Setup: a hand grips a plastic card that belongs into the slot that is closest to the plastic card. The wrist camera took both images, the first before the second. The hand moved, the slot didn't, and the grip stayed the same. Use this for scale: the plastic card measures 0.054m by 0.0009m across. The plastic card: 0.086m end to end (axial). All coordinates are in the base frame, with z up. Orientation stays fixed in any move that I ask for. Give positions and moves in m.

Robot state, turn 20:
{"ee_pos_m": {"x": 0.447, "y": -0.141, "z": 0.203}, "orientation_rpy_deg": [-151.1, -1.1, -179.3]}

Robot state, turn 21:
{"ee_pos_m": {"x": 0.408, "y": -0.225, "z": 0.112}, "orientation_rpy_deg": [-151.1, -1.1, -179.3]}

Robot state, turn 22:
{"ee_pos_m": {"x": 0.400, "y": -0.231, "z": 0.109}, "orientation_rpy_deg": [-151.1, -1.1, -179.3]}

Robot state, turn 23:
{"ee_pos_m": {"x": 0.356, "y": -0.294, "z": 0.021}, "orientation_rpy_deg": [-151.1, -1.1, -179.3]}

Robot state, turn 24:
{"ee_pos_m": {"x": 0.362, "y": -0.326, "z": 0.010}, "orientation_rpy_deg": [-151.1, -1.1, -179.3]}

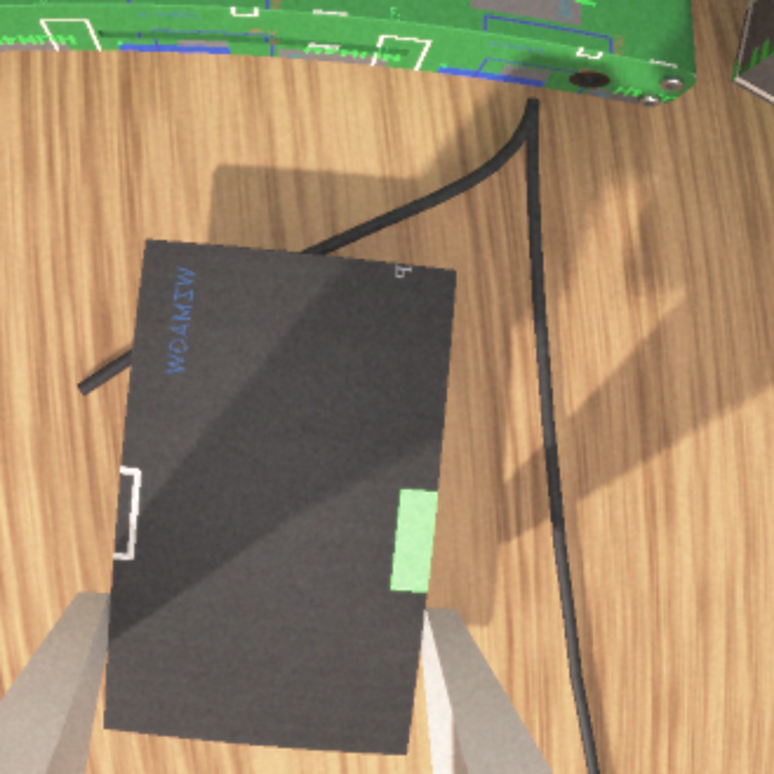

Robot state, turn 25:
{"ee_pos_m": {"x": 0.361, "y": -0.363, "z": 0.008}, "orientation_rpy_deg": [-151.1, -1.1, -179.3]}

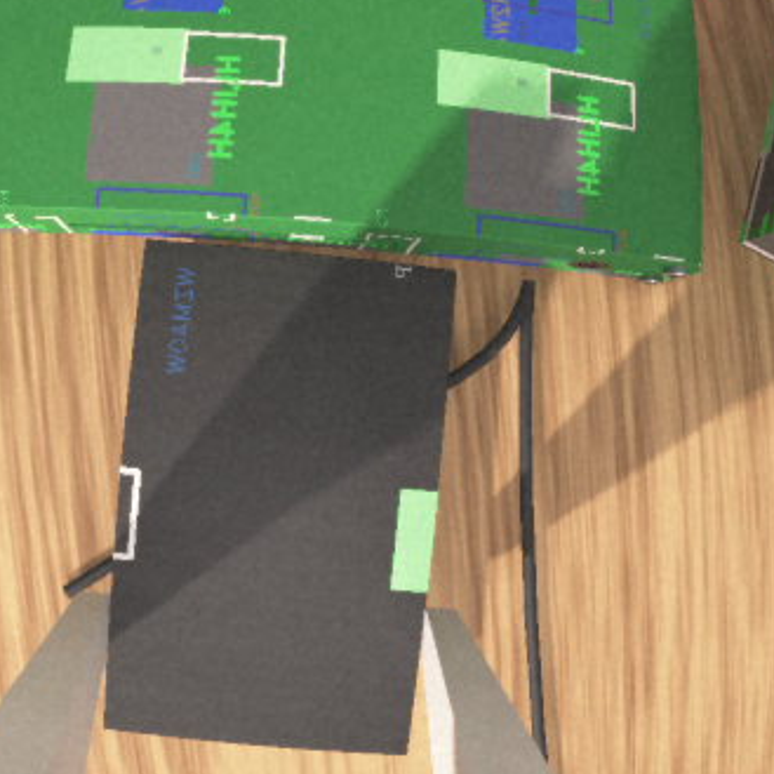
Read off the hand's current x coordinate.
0.361
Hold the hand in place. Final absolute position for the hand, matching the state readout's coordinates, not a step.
{"x": 0.361, "y": -0.363, "z": 0.008}
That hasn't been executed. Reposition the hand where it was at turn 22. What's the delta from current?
{"x": 0.039, "y": 0.132, "z": 0.101}
